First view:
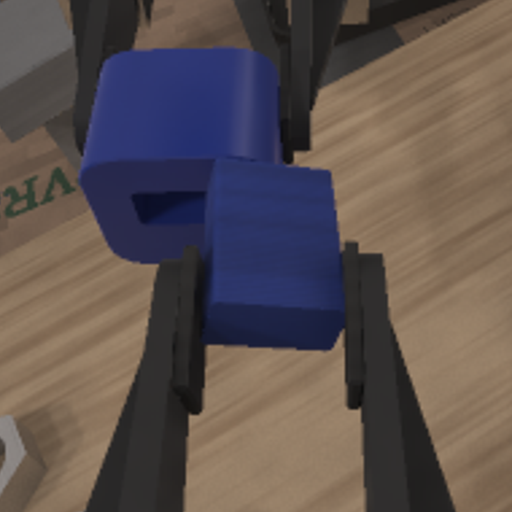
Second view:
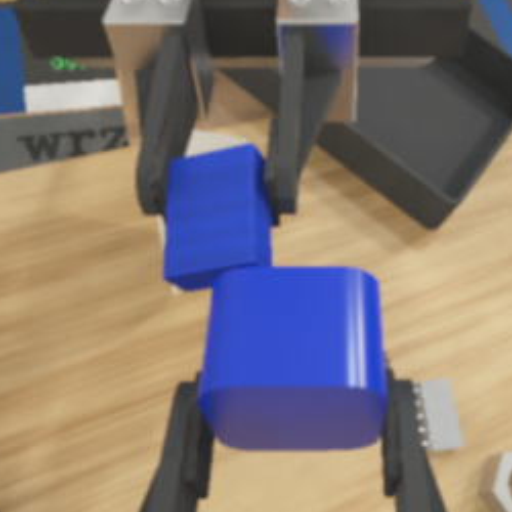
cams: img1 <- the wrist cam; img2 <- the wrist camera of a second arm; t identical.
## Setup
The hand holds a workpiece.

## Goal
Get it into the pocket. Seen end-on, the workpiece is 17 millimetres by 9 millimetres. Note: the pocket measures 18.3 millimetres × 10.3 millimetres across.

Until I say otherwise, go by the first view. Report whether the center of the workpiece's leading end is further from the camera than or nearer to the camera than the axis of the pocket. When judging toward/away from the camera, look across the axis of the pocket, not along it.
nearer
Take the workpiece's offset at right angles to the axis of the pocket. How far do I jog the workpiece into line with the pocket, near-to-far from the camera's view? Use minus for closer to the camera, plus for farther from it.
+9.8 mm
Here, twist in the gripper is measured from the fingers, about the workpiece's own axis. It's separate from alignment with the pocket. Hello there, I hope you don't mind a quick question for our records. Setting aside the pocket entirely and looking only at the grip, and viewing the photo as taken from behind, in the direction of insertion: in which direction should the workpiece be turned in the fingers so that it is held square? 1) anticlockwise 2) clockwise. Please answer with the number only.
1
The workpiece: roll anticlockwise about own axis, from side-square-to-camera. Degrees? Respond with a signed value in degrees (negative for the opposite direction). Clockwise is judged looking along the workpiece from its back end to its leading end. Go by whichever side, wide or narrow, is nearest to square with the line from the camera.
-14
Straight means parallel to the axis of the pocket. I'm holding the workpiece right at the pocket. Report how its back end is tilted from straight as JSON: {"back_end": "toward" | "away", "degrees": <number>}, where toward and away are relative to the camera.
{"back_end": "toward", "degrees": 11}
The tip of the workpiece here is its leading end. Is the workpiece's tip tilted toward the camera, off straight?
No.
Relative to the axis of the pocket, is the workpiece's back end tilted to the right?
yes
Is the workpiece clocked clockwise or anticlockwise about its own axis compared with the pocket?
clockwise
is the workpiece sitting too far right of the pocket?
yes
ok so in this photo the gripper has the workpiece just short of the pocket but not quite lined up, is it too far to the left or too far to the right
too far to the right
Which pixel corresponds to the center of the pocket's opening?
[195, 208]
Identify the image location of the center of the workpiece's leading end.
[268, 184]
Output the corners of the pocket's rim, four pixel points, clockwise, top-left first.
[129, 192], [252, 189], [257, 222], [141, 225]
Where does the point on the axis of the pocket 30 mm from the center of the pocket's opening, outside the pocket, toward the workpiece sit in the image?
[175, 418]
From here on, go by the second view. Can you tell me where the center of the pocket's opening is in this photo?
[289, 306]
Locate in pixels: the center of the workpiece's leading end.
[218, 278]
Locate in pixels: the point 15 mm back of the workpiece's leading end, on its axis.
[219, 200]
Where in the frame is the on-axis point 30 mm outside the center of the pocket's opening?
[295, 178]
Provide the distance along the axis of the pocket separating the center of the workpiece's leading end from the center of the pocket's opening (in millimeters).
1.2
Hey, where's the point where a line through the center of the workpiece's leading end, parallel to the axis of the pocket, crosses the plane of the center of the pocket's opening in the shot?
[217, 283]
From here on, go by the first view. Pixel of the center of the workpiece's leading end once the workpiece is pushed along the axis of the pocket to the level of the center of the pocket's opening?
[268, 177]
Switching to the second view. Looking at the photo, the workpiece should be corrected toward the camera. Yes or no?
No
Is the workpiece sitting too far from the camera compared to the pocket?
No
